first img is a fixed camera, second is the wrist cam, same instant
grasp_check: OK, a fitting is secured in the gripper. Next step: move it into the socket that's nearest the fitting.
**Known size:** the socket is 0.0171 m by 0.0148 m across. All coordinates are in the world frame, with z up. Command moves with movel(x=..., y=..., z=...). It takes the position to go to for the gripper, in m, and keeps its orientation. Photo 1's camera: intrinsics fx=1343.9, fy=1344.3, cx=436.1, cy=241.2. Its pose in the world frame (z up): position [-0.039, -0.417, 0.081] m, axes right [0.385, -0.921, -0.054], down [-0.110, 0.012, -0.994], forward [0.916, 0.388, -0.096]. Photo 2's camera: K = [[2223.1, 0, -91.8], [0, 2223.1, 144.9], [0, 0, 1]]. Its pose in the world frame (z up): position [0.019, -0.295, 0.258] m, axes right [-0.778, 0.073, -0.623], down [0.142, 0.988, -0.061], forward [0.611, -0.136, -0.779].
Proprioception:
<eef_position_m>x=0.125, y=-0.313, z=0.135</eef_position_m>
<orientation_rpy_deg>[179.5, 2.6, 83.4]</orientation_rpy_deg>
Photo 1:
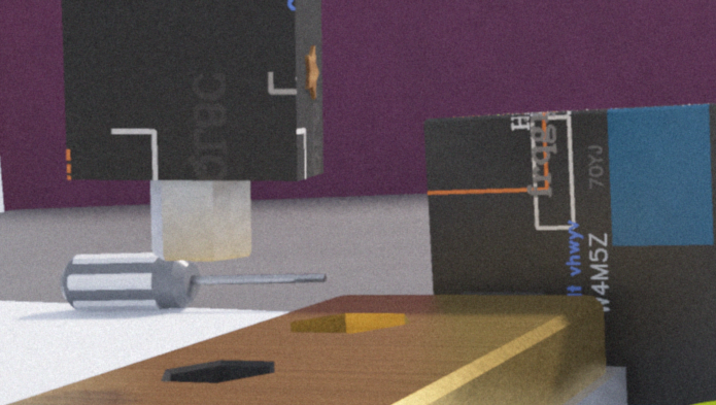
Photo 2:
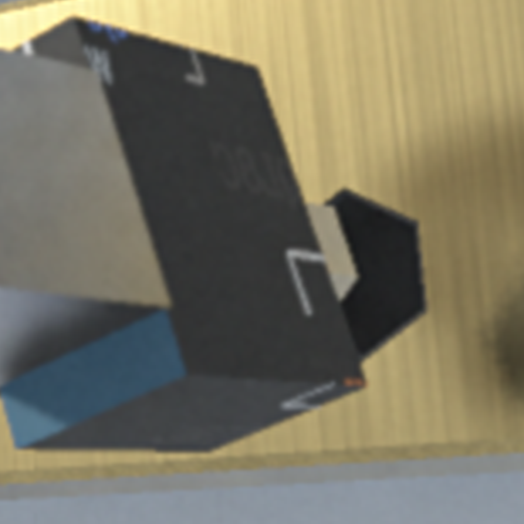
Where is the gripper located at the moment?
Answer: x=0.125, y=-0.313, z=0.135

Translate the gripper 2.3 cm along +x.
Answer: movel(x=0.148, y=-0.313, z=0.135)

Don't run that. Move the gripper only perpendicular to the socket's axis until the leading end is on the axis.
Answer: movel(x=0.128, y=-0.313, z=0.135)
